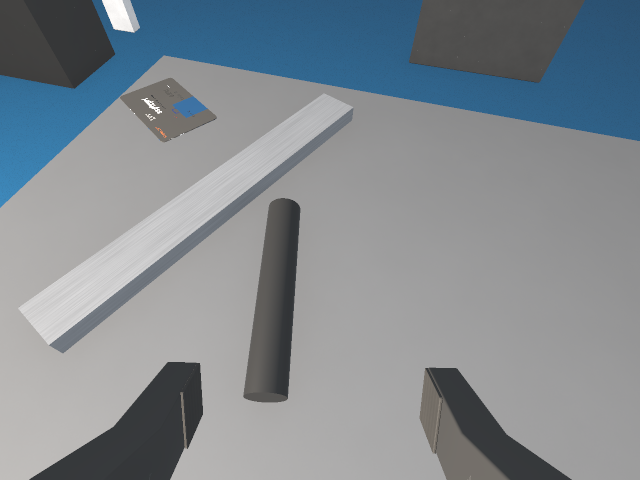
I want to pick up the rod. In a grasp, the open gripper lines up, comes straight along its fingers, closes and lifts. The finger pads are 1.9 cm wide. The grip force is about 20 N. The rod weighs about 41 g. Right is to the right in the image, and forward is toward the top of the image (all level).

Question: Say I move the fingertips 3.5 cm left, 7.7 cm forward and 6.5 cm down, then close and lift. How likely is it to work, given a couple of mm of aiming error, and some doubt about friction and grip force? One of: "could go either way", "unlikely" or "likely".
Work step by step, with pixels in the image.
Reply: Open fingertips: (193, 277) and (312, 280)
Their height above the table: 1.4 cm
Way in: clear.
The fingers overlap it by 2.2 cm from their tips.
Width at the pads: 2.1 cm
Once gripped, the pads press on it head-on.
Weight: about 41 g
Center of mass: (276, 287)
The pads can hold that.
Answer: likely

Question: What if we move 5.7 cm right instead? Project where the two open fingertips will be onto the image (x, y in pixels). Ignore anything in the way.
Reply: (379, 389) and (596, 394)

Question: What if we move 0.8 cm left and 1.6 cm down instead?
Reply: (191, 399) and (389, 403)

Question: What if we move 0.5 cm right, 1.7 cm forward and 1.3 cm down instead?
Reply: (233, 350) and (420, 354)

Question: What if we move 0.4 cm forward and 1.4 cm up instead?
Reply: (192, 360) and (431, 365)
